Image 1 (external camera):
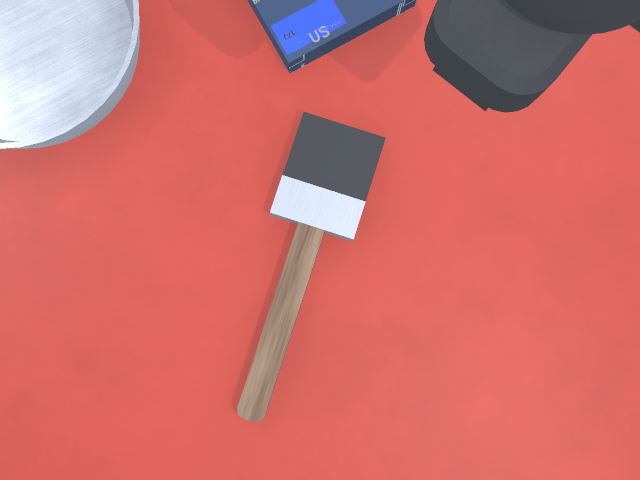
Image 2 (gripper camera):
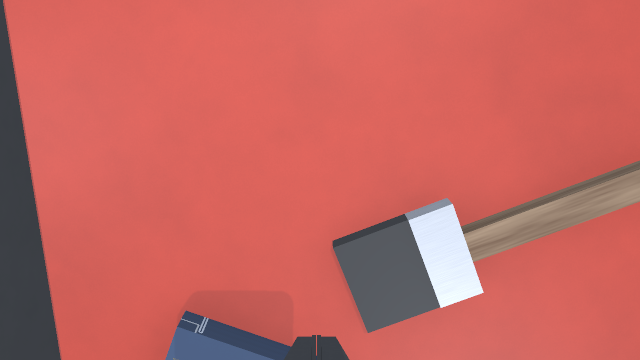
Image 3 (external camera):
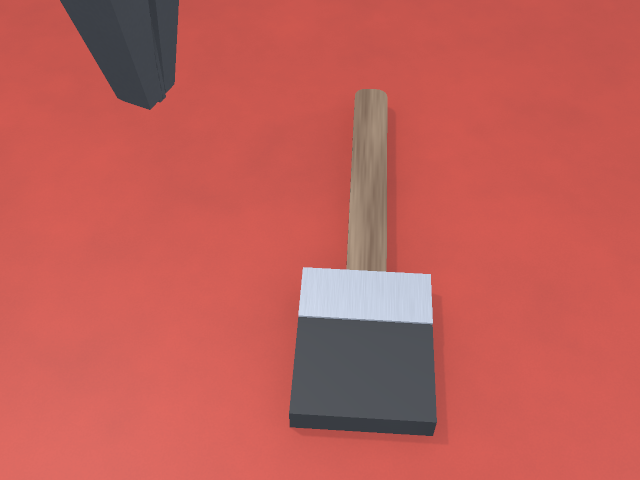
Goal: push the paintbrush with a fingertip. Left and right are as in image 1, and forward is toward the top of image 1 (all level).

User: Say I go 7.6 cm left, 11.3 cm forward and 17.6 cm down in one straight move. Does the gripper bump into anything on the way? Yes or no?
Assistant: Yes
